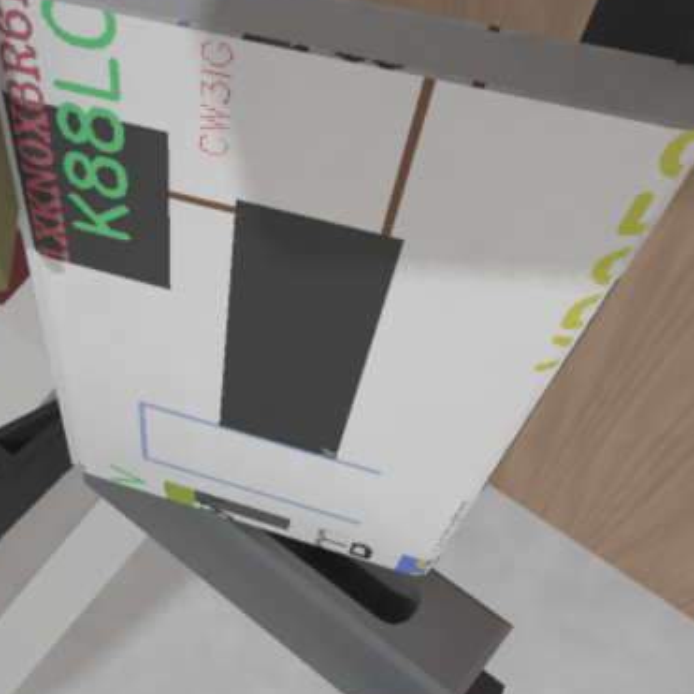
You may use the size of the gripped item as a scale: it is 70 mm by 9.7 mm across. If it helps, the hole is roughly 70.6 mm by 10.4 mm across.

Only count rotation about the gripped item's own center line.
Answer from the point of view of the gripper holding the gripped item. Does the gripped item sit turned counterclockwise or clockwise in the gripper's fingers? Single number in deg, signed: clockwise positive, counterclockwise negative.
+20
